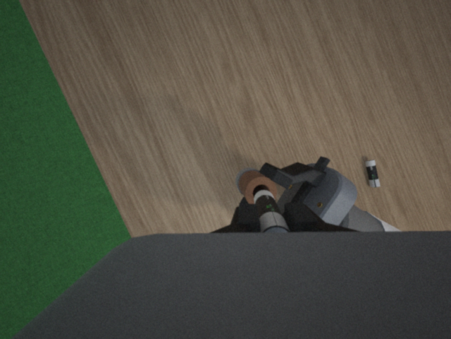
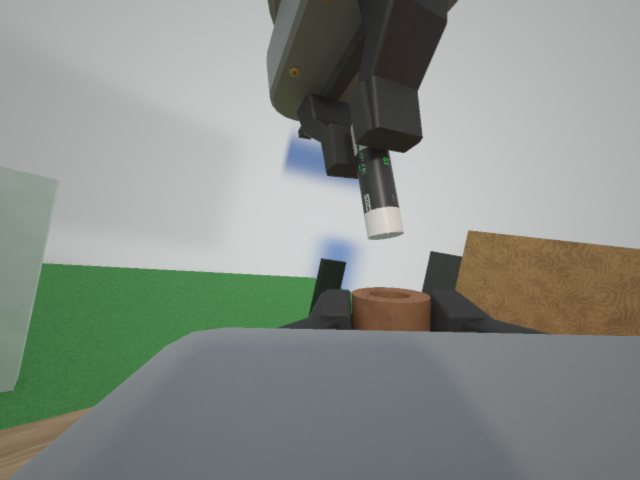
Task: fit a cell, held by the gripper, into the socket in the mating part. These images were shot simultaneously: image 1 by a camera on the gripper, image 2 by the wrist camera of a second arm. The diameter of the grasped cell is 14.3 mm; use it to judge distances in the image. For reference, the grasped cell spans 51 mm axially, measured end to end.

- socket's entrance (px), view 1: (261,192)
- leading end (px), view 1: (263,199)
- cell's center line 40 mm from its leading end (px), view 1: (272,228)
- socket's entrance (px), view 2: (389,293)
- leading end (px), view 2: (385,236)
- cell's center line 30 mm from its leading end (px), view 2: (373,167)
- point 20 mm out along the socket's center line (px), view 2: (389,241)
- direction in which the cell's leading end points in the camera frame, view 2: [0.12, 0.98, -0.17]
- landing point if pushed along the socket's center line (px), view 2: (385,291)
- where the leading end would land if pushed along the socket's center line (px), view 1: (256,191)
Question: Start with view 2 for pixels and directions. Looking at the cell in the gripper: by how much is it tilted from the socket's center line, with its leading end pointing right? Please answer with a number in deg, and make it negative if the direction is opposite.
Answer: +9.2
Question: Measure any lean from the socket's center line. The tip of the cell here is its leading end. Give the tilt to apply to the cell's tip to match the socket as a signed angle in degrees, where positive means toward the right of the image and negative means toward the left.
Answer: -9.2°
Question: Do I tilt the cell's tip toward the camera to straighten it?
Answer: No.
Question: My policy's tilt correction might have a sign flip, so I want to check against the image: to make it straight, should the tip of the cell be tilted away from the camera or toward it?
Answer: The tip should be tilted away from the camera.
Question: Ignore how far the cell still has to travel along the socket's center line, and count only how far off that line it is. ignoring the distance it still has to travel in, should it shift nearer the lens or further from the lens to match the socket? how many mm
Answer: nearer the lens, 4.8 mm
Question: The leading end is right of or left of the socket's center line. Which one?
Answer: left
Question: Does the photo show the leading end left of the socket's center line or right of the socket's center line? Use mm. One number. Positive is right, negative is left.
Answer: -1.5
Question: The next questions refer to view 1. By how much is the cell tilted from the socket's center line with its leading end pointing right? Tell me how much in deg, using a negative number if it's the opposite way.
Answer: +10.9
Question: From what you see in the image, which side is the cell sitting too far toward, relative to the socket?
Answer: The left
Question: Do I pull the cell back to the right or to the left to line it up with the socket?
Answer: right
